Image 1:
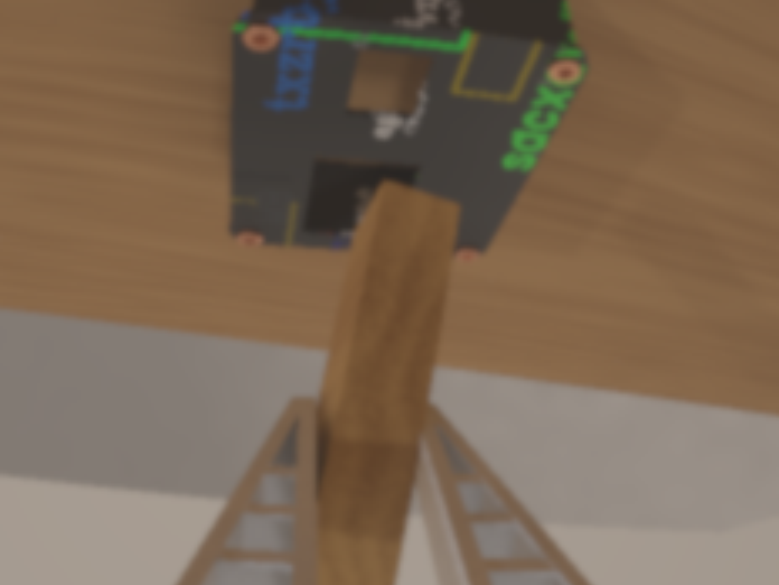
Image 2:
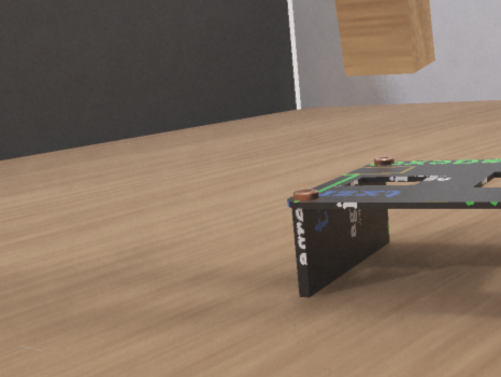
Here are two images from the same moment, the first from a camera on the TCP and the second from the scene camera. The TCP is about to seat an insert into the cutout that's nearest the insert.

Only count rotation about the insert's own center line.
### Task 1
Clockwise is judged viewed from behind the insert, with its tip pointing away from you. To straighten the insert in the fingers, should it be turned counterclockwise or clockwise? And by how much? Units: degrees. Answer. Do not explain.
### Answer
Counterclockwise, 11 degrees

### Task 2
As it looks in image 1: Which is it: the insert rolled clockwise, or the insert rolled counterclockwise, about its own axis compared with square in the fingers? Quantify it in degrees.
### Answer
Clockwise, 11 degrees

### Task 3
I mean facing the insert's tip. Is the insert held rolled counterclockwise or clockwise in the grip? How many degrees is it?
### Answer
Counterclockwise, 11 degrees
